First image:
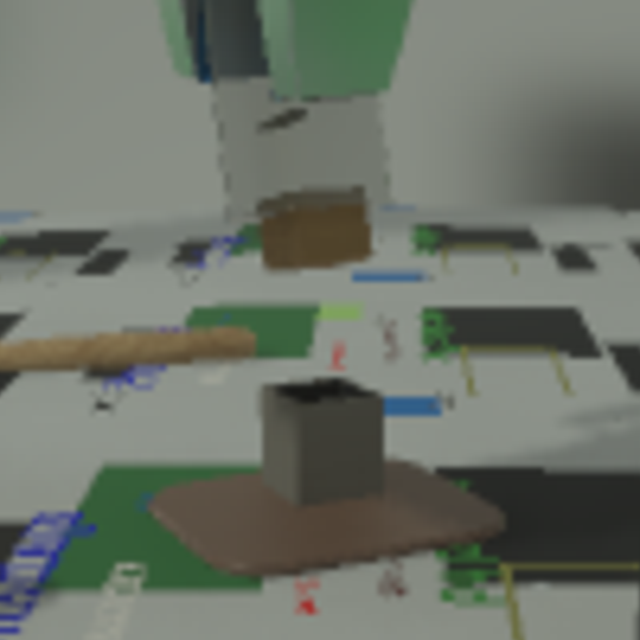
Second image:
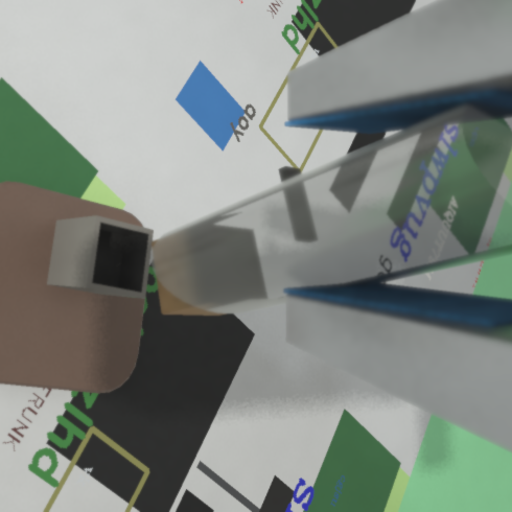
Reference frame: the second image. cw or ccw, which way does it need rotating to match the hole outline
cw
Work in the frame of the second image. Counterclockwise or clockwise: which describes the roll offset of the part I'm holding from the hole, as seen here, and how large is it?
Counterclockwise, 7°.
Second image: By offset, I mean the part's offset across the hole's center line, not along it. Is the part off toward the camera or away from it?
toward
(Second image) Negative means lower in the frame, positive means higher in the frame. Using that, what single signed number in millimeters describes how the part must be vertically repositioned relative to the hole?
+4.1 mm
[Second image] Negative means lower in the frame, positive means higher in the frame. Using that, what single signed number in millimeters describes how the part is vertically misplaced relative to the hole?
-4.1 mm
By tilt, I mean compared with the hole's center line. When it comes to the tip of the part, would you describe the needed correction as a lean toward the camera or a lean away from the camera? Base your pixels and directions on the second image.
Away
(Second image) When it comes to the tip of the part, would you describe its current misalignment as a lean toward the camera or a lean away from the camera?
Toward
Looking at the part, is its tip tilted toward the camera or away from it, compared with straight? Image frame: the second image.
toward
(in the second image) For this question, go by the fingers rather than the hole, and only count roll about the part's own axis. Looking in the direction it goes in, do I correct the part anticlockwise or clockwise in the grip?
anticlockwise
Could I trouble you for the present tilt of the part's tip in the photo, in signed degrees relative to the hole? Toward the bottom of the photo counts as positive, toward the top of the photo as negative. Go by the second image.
+15°
